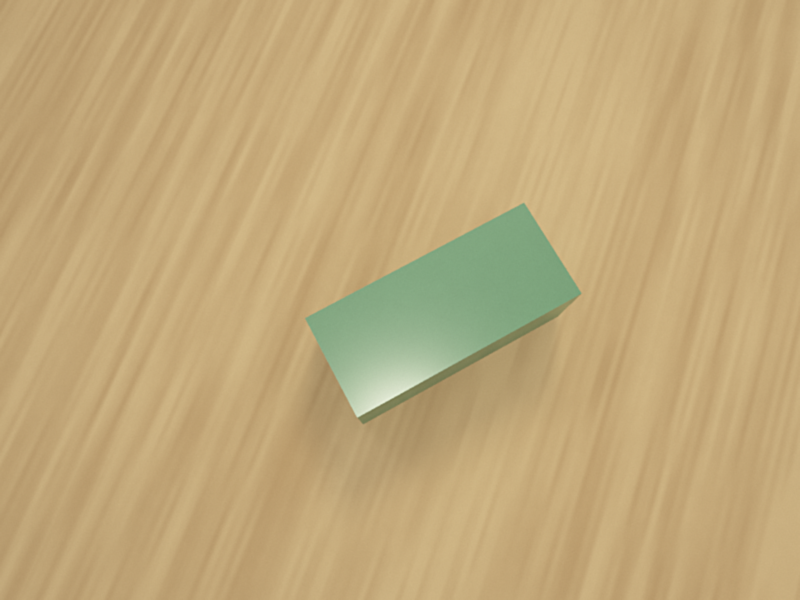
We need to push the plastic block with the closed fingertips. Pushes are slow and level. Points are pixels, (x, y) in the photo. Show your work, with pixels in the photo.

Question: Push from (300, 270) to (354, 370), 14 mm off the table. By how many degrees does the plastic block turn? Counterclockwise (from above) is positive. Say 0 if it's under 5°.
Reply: Center of mass: (440, 317)
Looking along the push, its line passes 30 mm right of the center of mass.
Pushing on the right turns it counterclockwise.
Answer: 36
